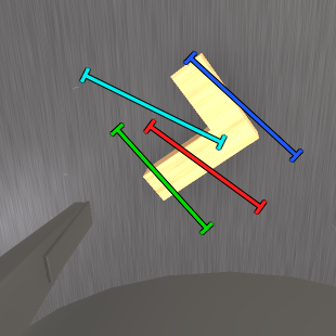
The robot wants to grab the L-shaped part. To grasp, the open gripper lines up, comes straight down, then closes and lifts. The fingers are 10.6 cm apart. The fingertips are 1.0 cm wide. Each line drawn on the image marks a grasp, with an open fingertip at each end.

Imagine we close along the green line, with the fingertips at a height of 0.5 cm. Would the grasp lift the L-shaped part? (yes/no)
yes
